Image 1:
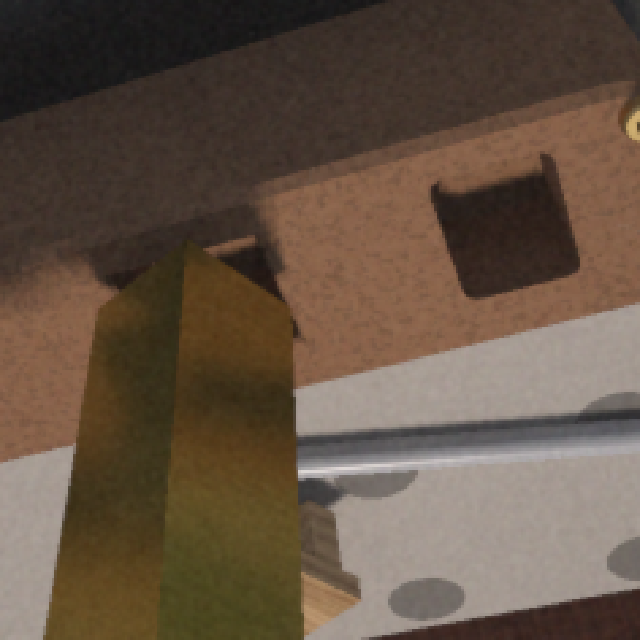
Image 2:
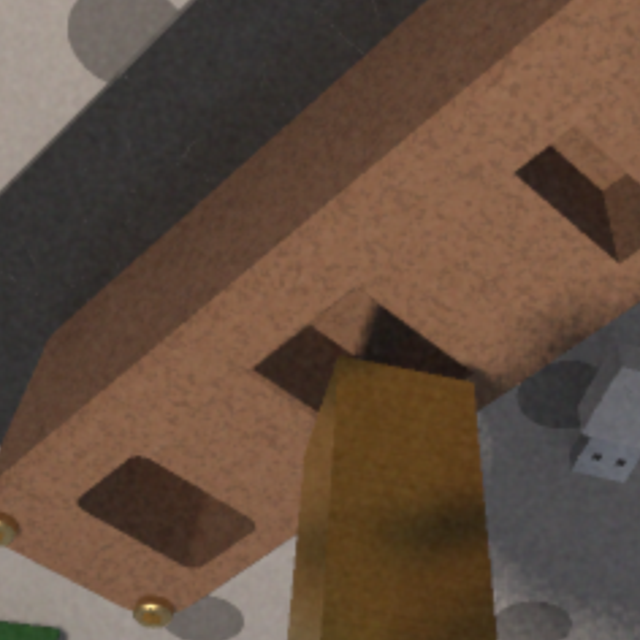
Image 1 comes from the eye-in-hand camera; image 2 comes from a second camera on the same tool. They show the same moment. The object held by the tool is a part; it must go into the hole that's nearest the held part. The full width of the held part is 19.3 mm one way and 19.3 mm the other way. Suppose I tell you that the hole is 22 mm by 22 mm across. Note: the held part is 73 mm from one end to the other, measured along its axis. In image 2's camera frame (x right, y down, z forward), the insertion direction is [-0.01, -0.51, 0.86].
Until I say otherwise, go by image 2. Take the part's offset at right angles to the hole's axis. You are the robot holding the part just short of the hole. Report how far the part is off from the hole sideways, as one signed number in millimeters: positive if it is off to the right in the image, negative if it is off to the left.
+4.4 mm
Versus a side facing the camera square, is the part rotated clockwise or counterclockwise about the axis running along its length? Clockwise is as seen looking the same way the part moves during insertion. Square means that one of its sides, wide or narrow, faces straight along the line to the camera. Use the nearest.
clockwise
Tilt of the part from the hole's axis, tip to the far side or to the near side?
far side
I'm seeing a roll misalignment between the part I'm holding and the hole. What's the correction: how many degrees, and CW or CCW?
28° CW
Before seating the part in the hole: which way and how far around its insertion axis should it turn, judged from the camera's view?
clockwise 28°
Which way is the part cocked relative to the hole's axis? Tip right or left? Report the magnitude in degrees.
left, 2°
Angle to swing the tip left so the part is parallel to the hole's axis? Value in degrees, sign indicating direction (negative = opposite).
-2
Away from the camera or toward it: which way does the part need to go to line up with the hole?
toward
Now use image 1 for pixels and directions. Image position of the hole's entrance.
(207, 309)
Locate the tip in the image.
(193, 308)
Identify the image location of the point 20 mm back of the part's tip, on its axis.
(185, 435)
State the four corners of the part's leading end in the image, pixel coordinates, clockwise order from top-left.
(97, 309), (187, 238), (291, 307), (200, 372)
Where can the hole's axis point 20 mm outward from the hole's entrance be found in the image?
(209, 427)
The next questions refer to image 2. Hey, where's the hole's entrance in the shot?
(360, 372)
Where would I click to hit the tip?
(387, 418)
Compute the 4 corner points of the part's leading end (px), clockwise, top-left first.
(338, 355), (473, 382), (432, 476), (304, 453)
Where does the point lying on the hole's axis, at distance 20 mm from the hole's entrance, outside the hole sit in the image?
(349, 491)
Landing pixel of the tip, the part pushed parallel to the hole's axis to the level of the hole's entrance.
(389, 392)
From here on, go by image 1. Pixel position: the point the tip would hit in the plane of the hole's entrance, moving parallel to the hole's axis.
(193, 283)
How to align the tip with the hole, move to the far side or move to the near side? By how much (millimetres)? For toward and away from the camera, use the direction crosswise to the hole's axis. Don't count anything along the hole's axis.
far side, 5.4 mm
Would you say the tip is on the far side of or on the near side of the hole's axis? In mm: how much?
near side, 5.4 mm
